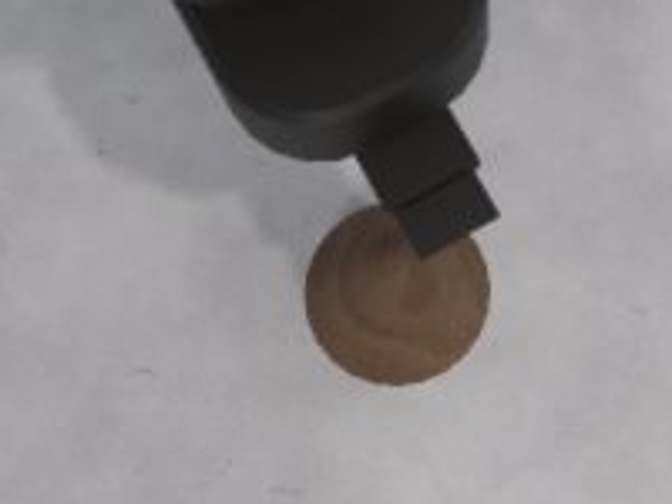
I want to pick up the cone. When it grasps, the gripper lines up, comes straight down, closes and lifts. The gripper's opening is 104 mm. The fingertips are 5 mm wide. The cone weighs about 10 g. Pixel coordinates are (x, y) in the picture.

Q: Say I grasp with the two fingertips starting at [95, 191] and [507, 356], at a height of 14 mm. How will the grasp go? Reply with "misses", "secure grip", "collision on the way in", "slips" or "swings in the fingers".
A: slips
